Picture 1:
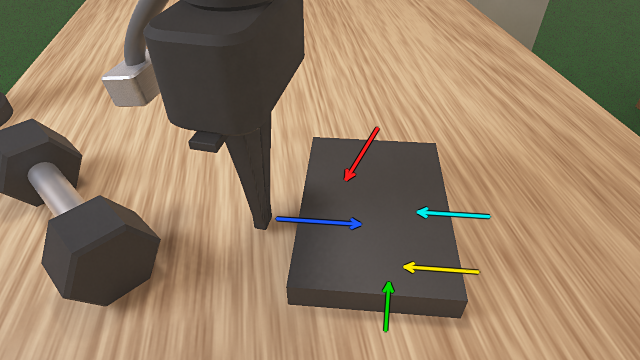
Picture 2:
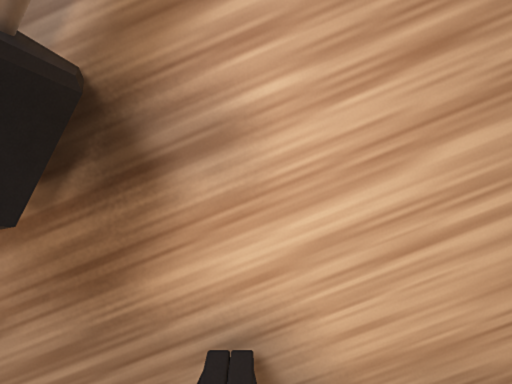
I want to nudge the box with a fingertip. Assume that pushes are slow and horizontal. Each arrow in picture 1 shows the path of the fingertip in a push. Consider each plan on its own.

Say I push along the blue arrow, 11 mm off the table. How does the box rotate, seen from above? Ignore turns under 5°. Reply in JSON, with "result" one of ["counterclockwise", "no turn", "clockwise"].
{"result": "counterclockwise"}

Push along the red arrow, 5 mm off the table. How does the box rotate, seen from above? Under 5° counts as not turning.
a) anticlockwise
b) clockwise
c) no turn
a
